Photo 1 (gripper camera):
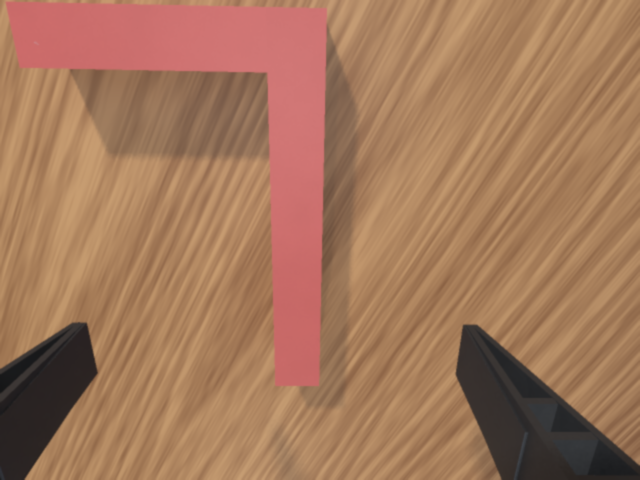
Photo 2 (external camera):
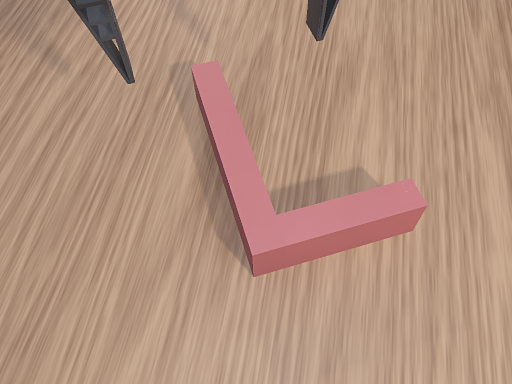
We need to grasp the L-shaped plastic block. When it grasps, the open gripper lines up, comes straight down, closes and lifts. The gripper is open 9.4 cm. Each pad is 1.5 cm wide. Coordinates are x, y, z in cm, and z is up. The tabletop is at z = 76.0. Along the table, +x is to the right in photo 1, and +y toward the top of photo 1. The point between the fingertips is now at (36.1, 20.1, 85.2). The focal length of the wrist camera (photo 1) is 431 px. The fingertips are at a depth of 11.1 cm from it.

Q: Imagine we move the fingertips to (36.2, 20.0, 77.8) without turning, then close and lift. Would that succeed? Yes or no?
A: Yes
